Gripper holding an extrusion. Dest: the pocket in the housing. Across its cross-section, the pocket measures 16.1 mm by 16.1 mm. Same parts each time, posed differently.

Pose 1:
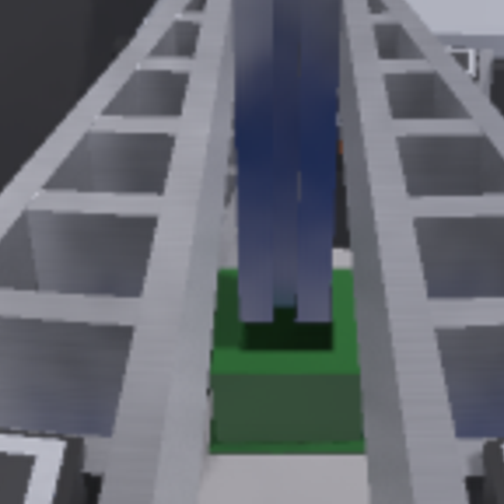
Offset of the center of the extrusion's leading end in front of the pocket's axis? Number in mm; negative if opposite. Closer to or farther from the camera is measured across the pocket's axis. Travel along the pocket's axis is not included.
0

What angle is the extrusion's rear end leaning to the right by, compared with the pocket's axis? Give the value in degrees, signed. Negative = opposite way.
1

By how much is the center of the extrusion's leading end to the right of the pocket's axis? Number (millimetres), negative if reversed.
0

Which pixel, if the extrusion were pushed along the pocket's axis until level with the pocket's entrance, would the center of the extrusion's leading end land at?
(285, 317)

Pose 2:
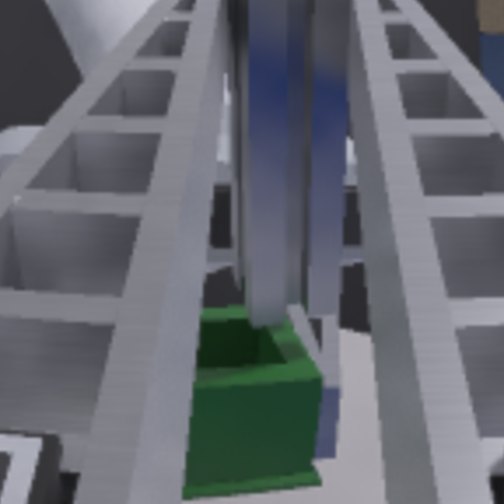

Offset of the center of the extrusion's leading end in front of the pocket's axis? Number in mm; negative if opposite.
-4

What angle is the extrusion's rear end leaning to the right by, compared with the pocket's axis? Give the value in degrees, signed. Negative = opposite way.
-4

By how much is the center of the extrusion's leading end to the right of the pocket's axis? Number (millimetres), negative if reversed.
9

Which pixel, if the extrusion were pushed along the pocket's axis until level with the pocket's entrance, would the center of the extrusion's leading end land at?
(280, 335)

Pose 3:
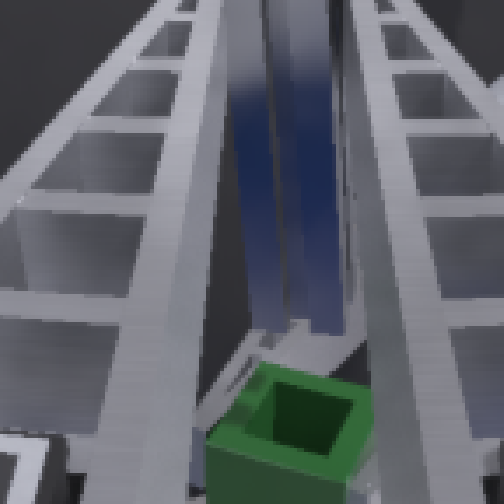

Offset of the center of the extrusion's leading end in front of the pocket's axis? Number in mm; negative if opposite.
0

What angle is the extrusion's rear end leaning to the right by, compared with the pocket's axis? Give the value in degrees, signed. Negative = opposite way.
-6

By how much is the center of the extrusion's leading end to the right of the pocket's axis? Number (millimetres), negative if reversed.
0

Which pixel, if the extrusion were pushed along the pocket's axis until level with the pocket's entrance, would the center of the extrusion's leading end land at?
(300, 416)

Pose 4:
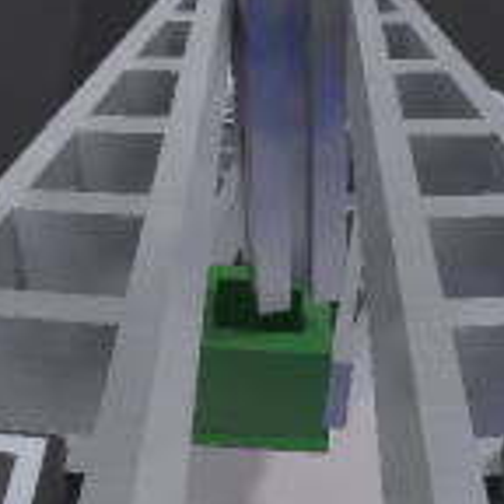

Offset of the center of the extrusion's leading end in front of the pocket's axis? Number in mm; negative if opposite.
1

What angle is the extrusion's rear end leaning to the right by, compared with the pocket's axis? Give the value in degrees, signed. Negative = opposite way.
-5

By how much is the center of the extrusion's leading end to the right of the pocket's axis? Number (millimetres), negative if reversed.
5

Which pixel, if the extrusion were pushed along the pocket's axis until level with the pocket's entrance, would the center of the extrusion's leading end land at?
(288, 309)

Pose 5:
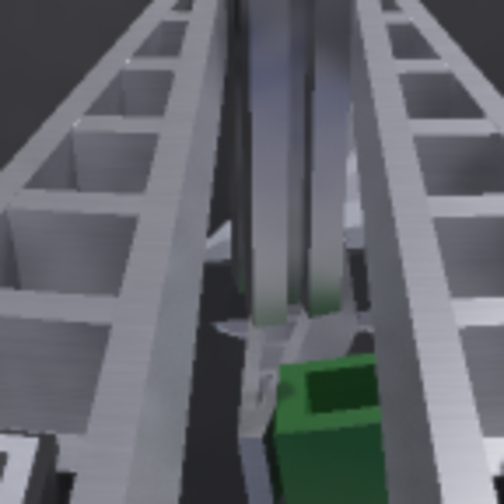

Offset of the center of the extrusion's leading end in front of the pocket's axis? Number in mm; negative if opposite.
-6

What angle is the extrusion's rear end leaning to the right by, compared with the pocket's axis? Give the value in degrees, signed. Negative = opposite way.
7

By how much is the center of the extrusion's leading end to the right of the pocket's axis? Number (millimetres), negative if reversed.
-9

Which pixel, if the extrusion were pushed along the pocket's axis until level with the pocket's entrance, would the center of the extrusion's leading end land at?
(298, 380)

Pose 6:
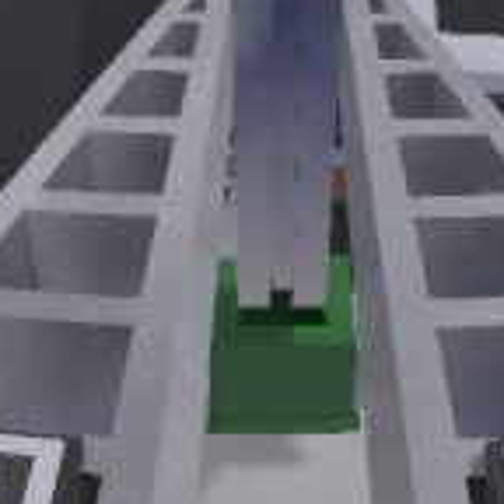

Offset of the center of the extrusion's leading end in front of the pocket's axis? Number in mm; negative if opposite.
5

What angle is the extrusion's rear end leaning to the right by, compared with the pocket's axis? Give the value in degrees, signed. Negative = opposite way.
1

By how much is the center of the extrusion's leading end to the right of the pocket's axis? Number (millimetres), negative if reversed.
0

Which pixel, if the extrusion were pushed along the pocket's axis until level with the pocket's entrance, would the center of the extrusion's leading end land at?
(281, 316)

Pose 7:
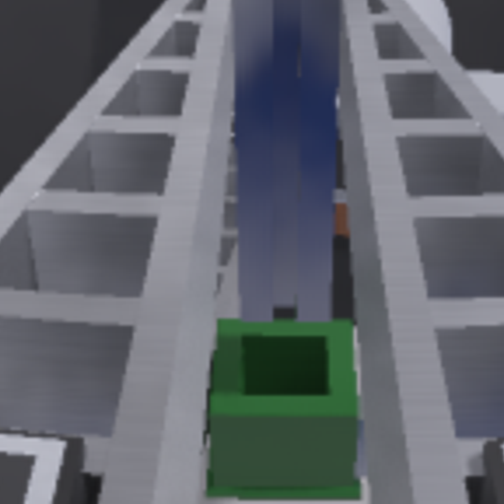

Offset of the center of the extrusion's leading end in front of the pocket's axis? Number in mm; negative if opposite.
0

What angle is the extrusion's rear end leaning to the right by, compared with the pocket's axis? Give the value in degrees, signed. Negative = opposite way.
0

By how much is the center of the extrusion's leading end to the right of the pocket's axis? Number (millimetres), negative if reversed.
0

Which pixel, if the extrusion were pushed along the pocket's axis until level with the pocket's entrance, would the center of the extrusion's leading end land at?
(284, 364)

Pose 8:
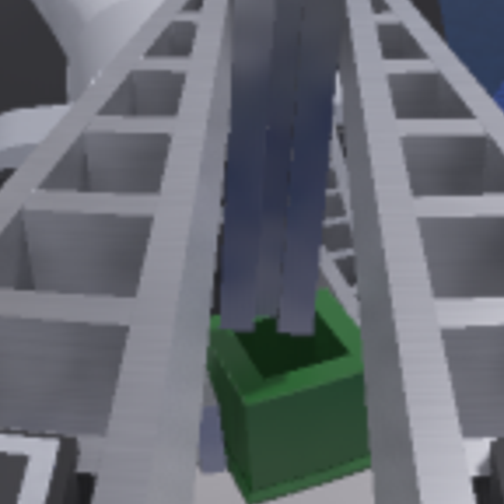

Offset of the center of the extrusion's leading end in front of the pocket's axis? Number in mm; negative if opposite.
2

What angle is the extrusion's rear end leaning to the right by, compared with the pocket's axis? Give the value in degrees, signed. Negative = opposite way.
6

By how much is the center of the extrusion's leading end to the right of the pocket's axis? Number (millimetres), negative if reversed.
-4

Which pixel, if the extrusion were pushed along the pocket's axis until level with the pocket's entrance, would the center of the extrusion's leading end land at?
(269, 347)
